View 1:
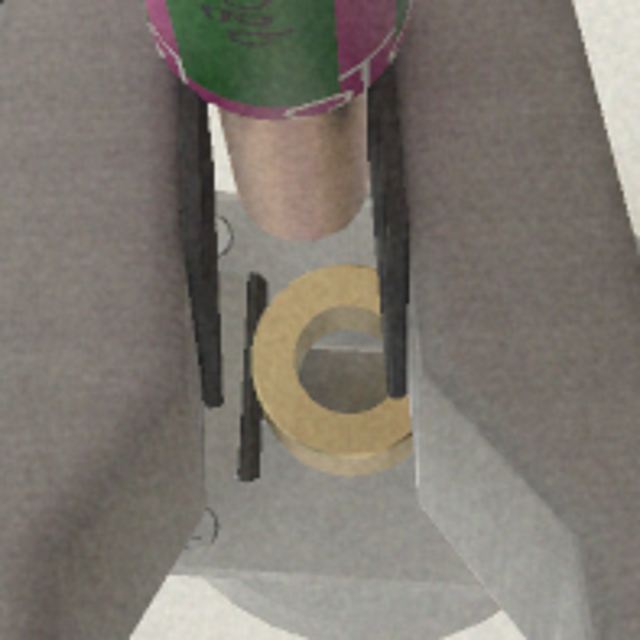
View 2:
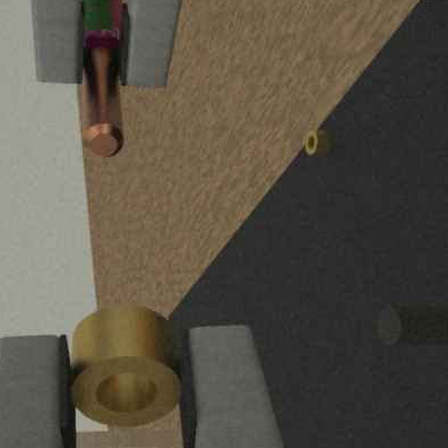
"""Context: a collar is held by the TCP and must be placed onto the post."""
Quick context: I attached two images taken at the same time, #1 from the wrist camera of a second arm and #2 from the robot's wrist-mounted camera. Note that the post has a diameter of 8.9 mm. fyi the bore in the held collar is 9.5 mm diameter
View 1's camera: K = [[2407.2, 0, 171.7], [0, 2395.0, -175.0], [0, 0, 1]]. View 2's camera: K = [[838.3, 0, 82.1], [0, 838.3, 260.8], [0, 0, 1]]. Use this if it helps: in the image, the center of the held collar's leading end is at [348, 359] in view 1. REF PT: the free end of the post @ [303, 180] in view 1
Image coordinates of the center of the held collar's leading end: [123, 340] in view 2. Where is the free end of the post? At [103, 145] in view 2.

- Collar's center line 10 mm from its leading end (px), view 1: [349, 379]
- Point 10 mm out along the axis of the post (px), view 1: [308, 217]
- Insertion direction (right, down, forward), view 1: [-0.08, -0.39, -0.92]
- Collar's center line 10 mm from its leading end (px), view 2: [126, 388]
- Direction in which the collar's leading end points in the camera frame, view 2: [0.00, -0.67, 0.74]
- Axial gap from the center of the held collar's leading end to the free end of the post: 58 mm
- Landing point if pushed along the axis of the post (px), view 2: [112, 141]
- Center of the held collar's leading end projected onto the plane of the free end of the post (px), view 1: [333, 193]
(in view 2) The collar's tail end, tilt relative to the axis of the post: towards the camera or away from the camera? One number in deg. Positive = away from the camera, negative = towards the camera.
0
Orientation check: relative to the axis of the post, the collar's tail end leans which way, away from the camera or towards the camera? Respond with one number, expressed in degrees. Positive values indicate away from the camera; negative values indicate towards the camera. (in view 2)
0
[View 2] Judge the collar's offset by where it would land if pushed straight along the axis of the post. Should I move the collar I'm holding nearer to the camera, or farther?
I should move it farther.
